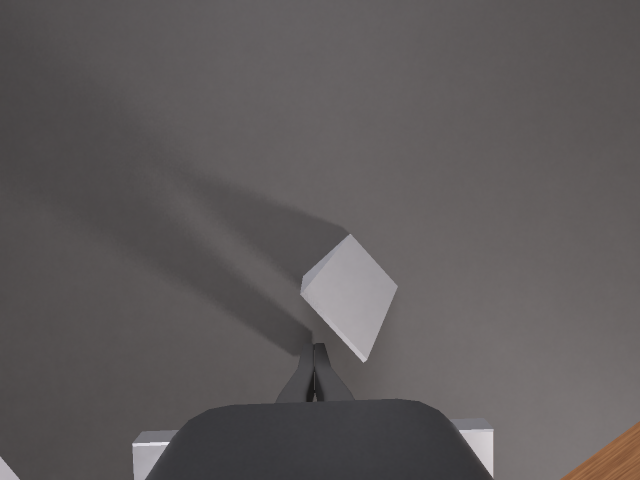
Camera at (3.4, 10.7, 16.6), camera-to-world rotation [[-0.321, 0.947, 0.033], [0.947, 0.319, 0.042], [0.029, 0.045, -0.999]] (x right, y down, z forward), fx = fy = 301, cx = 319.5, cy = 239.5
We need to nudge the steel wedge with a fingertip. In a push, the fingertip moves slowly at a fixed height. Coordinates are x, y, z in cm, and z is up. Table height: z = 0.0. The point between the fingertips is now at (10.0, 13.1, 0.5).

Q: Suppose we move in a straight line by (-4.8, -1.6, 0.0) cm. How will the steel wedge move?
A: It slides, and turns clockwise by about 30° (seen from above).
